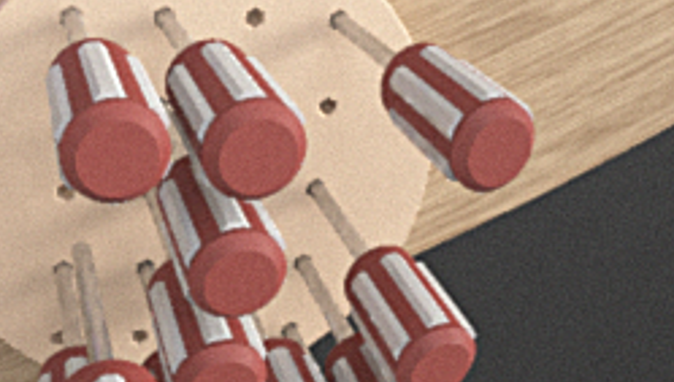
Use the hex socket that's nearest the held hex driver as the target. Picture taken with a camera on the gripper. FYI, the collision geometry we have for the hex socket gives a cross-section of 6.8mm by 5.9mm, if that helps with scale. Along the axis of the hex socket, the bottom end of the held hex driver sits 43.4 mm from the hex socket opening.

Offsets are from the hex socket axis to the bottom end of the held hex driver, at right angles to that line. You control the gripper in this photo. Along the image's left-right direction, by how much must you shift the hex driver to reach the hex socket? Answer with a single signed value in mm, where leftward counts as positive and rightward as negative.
+1.5 mm

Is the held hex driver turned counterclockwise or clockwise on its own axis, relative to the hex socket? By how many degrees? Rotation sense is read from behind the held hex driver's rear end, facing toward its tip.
Unclear from this view: probably between 28° clockwise and 12° counterclockwise. A closer look or another angle would help.

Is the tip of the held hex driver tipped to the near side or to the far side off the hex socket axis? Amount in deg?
0°
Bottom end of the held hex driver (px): (80, 248)
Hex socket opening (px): (65, 192)
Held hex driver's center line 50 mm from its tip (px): (100, 353)
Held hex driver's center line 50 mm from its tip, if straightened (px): (99, 353)
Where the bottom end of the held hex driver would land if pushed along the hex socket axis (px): (68, 182)
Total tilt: 0°
